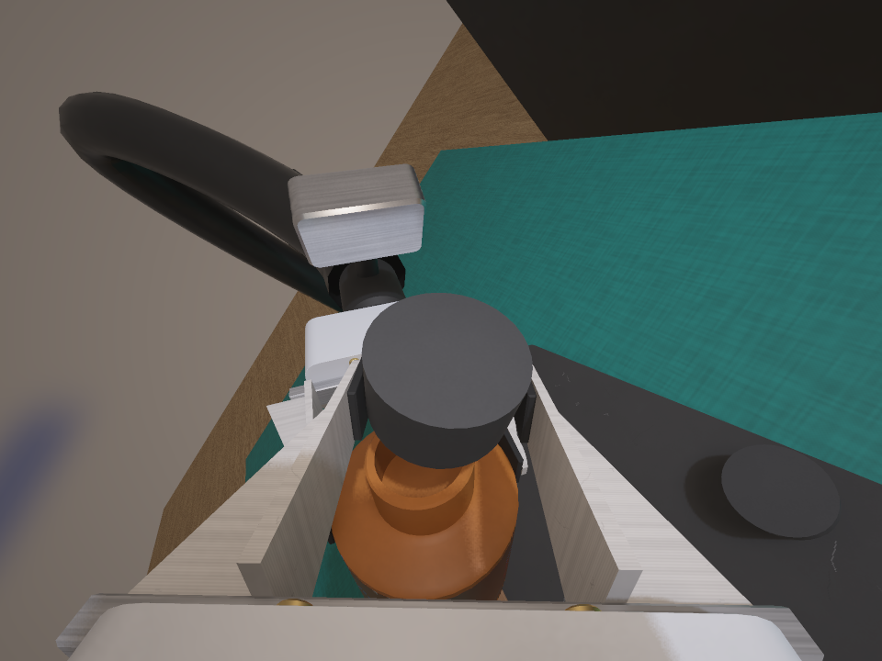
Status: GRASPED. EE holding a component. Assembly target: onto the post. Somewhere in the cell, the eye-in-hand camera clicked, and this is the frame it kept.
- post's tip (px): (419, 452)
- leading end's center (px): (438, 397)
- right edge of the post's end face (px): (471, 446)
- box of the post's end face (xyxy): [366, 411, 472, 506]
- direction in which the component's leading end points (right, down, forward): [-0.11, 0.67, 0.73]
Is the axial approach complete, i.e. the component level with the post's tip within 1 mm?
no
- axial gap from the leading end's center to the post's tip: 25.5 mm
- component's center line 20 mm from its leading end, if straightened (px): (435, 345)
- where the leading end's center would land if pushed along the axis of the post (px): (442, 448)
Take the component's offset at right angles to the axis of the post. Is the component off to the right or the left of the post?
It's off to the right.
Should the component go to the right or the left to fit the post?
It should go to the left.
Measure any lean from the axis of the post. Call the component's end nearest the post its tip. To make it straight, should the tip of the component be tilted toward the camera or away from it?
The tip should be tilted 11° toward the camera.
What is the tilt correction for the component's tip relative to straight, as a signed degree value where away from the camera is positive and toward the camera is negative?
-11°
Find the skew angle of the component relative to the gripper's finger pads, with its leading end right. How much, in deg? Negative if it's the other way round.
-6
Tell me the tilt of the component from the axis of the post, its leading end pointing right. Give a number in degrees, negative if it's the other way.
-8
